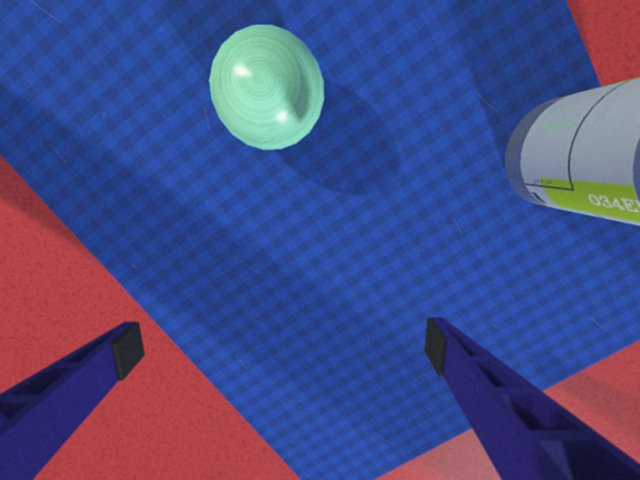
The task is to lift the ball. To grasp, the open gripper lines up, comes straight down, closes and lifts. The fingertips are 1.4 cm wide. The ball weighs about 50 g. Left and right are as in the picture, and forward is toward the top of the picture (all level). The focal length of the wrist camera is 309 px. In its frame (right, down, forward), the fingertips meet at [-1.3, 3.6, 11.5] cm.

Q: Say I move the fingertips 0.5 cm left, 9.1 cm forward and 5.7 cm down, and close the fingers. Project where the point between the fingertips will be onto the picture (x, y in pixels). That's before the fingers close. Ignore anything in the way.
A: [279, 100]

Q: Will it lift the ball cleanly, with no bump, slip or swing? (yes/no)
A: yes

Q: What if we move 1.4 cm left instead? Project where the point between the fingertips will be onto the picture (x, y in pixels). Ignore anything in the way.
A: [247, 336]

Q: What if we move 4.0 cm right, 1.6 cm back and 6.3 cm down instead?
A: [365, 300]

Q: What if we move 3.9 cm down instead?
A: [292, 292]

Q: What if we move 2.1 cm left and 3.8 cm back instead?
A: [235, 420]
